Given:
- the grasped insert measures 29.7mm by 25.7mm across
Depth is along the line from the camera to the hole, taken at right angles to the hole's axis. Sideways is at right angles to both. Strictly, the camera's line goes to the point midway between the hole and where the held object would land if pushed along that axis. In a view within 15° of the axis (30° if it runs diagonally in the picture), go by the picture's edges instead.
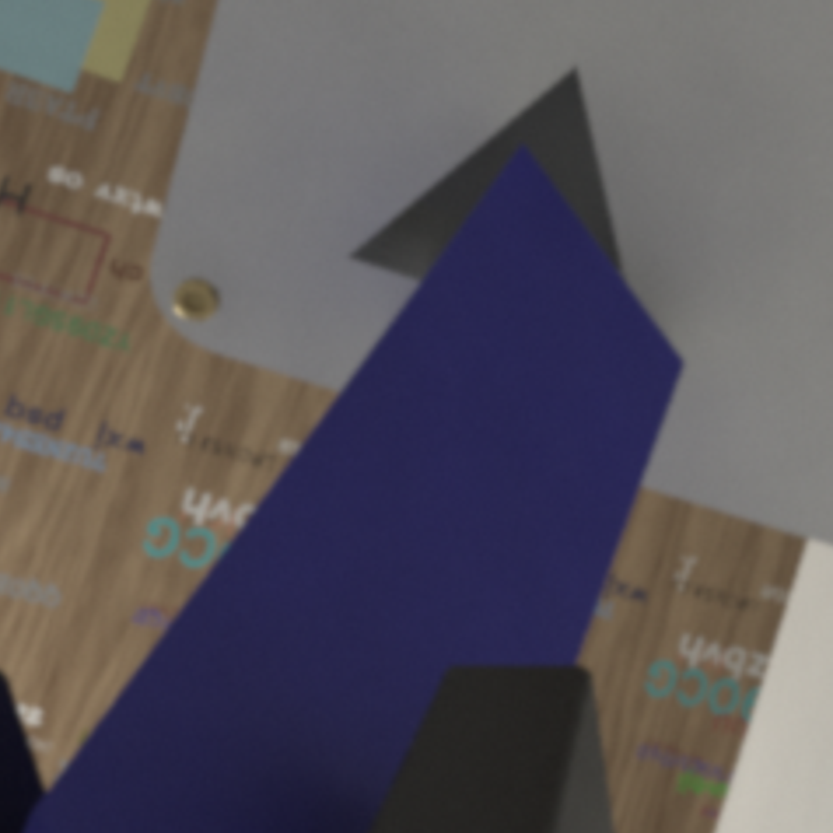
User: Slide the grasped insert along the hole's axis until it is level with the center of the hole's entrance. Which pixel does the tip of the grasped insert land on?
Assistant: [547, 282]
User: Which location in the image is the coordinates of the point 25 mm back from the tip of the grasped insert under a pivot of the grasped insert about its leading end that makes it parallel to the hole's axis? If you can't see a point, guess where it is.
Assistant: [517, 358]
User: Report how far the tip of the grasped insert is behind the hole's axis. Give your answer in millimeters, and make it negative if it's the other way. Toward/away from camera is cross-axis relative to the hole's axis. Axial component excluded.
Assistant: 4.6
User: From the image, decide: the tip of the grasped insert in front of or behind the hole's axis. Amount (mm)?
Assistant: 4.6 mm behind
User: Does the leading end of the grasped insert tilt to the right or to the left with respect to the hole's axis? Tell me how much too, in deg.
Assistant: 3° right
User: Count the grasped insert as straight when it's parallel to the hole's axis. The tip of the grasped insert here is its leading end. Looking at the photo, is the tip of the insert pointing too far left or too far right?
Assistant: It's pointing too far right.
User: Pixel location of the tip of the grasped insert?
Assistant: [543, 292]
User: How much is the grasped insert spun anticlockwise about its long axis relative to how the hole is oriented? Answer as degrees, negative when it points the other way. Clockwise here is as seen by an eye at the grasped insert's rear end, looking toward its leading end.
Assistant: 23
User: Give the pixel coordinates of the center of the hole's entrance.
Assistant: [523, 229]
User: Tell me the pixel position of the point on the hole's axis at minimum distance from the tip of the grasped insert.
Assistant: [519, 237]
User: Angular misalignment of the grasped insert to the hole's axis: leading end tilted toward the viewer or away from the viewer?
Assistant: Toward
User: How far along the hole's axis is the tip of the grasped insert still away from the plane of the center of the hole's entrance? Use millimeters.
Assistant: Can't tell exactly from nearly end-on: about 0 to 8 mm. A look from the side would settle it.
